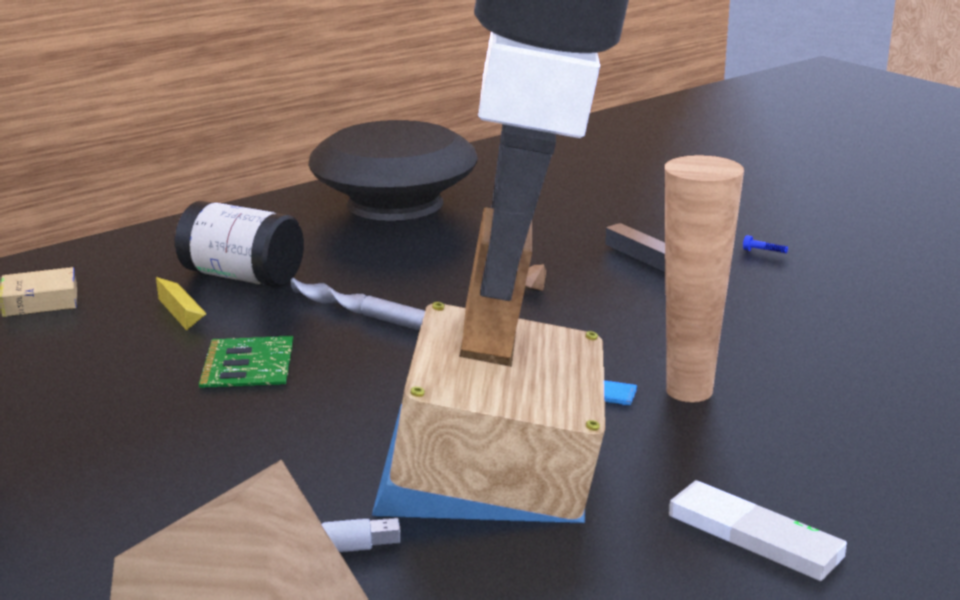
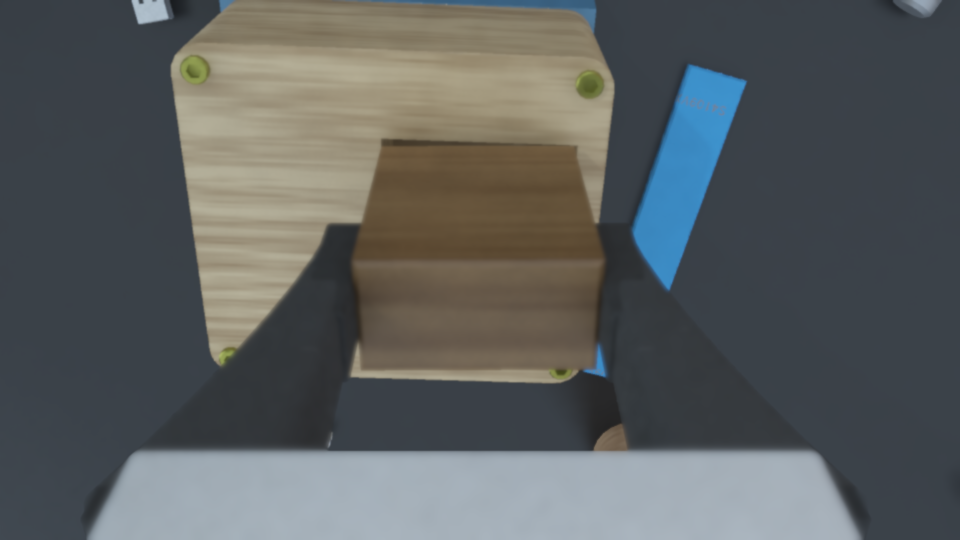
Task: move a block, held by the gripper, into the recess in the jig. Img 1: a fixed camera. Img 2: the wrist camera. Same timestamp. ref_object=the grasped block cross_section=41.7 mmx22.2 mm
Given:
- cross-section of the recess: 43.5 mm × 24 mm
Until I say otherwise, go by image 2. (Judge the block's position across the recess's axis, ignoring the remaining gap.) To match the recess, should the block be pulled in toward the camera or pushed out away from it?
Pushed out
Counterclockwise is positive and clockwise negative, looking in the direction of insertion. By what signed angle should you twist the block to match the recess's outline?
-2°
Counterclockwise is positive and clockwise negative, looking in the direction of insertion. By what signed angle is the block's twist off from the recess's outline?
+2°
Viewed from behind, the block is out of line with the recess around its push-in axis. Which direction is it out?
Counterclockwise
